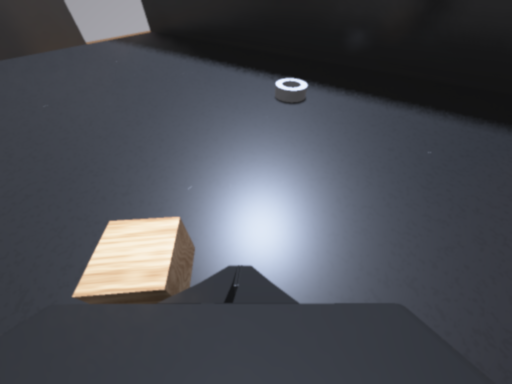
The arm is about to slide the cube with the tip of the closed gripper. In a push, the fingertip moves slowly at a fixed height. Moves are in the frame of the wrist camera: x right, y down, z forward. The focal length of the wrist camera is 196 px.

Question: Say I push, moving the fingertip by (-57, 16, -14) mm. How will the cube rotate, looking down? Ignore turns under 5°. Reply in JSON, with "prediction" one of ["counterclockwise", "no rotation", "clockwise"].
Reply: {"prediction": "clockwise"}

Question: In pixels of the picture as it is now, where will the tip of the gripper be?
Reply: (144, 303)

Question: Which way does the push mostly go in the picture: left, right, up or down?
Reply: left
